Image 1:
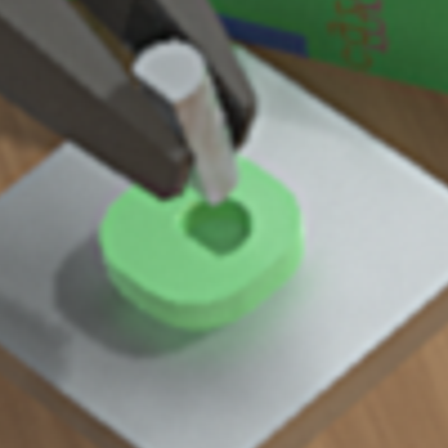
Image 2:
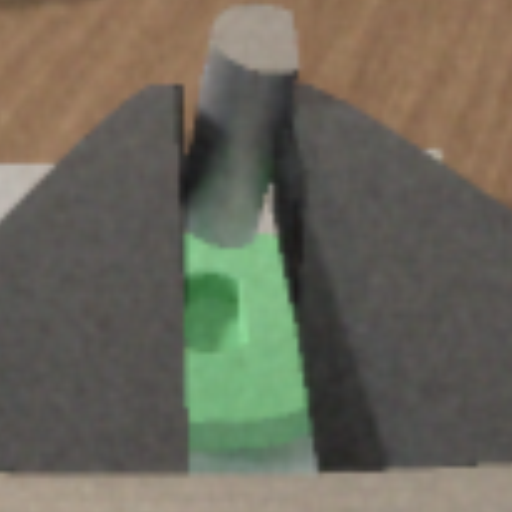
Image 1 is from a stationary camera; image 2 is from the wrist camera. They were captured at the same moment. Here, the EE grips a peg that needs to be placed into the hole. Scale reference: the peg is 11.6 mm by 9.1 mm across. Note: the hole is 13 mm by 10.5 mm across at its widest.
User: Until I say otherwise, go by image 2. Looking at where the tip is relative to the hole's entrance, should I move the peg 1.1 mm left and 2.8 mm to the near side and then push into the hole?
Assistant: Not yet. Swing the peg's tail end 7 degrees left, pivoting on its tip. Turn it 2 degrees counterclockwise, as seen from its tail end. Then make that move, and slide it straight in.
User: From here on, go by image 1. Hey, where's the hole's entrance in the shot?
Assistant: (213, 227)
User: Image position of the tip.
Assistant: (206, 176)
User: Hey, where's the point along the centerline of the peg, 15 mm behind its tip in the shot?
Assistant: (186, 121)
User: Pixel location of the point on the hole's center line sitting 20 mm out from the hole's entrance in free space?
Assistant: (197, 146)
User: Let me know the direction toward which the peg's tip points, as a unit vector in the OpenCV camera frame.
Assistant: [0.12, 0.44, 0.89]
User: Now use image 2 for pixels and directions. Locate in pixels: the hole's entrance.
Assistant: (211, 310)
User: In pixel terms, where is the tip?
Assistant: (224, 212)
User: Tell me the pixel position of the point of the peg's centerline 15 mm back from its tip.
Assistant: (245, 123)
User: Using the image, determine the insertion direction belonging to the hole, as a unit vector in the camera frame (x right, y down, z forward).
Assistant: [0.00, 0.80, 0.60]
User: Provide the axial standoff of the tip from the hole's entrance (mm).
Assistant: 15.8
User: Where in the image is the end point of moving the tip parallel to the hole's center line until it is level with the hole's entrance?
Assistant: (220, 294)
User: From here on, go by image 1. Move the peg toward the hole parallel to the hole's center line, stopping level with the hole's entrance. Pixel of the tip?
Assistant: (218, 239)
